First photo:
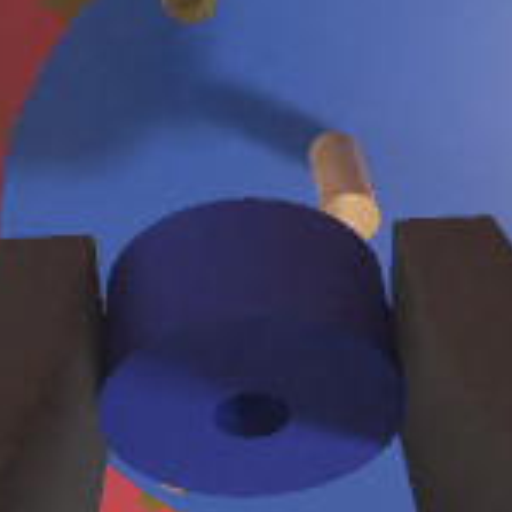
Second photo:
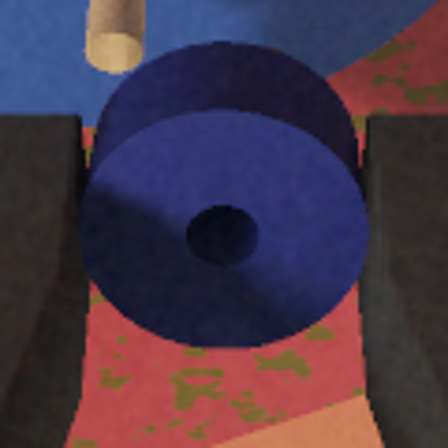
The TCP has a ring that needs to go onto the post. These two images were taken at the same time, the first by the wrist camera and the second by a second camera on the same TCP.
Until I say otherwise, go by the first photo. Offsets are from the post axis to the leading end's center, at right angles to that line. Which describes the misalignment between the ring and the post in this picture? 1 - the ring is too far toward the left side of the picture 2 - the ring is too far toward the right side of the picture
1

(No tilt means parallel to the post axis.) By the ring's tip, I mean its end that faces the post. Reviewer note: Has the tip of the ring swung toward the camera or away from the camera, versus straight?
The tip has swung 19° toward the camera.

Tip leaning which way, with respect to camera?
Toward the camera.

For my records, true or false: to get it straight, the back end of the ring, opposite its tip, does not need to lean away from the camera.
True
